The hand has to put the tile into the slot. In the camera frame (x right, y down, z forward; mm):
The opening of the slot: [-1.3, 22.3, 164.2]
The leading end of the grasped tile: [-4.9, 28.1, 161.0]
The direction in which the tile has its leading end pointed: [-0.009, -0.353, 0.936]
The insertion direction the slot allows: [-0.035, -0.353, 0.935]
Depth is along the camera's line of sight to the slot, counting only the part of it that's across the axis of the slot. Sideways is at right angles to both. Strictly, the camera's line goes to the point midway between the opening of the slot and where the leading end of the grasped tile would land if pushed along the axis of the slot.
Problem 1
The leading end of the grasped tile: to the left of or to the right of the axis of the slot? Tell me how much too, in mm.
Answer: 4 mm left
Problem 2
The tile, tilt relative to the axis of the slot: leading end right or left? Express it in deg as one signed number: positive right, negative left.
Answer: 1
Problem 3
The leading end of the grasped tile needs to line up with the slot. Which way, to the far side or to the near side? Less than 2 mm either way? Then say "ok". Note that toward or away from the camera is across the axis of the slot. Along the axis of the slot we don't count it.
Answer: Near side
